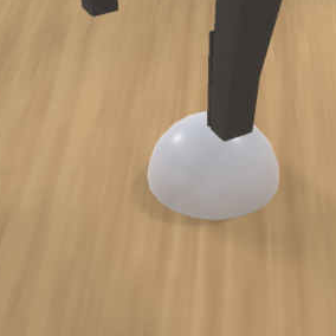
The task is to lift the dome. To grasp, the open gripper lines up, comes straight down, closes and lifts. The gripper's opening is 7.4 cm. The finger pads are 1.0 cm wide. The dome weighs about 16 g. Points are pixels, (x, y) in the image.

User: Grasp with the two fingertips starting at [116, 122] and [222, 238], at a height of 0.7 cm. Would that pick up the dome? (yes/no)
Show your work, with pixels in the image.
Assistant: Way in: clear.
The fingers overlap it by 1.1 cm from their tips.
They meet a corner or a slope.
That's too steep for friction to hold.
Answer: no
